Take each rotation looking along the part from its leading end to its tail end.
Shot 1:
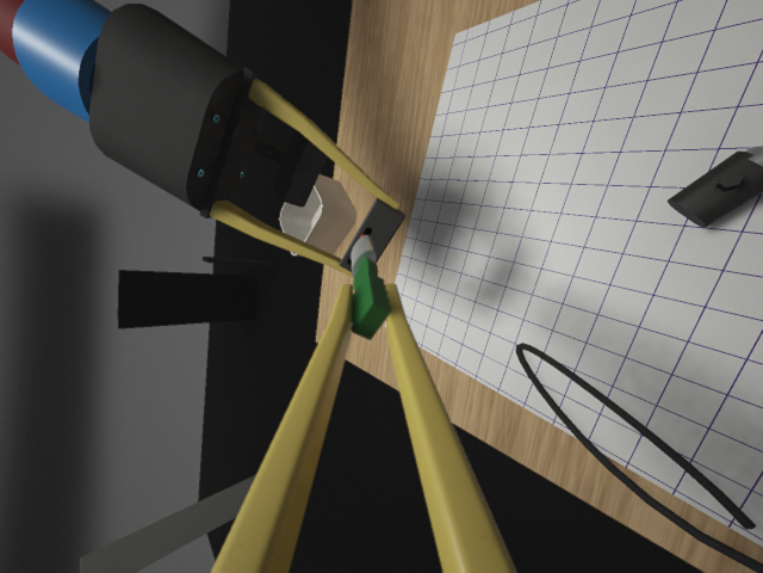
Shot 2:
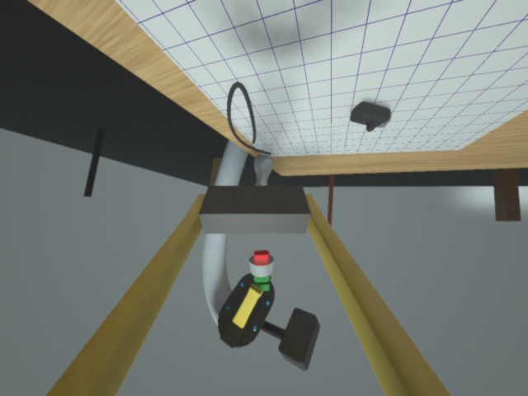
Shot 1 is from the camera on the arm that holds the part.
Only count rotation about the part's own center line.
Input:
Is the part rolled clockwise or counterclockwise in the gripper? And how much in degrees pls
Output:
Counterclockwise, 32°

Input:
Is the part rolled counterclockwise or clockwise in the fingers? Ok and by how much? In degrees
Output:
Counterclockwise, 32°

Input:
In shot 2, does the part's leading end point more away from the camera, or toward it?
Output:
Toward
